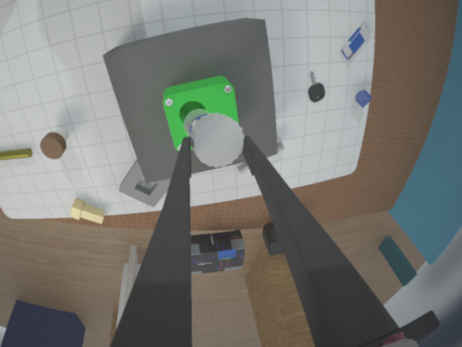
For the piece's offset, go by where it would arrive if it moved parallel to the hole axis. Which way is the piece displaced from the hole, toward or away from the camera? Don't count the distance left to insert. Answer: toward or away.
toward
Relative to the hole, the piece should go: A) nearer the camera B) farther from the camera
B
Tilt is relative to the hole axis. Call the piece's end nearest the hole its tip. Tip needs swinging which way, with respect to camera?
Toward the camera.
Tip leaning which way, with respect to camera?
Away from the camera.
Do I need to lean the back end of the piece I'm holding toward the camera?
No.
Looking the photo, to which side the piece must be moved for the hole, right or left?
Left
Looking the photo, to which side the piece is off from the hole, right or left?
Right
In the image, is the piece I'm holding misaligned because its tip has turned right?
No
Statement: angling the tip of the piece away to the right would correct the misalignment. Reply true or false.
true
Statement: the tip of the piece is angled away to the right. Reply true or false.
false
